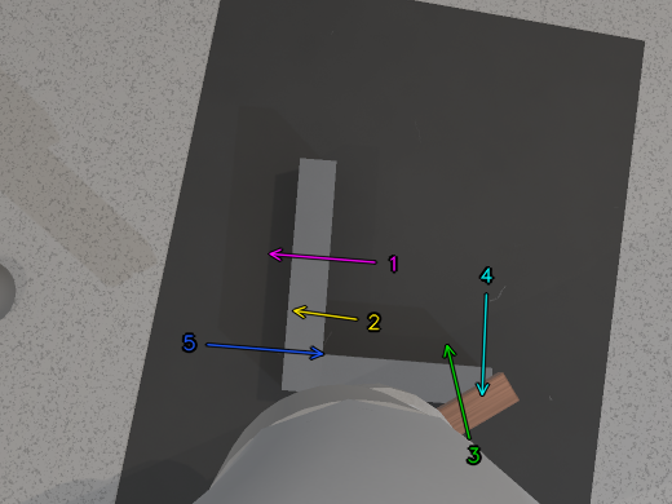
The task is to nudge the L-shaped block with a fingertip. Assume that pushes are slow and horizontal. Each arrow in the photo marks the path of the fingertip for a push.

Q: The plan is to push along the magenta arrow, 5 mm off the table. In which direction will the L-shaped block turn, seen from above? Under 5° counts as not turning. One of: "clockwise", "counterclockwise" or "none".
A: counterclockwise
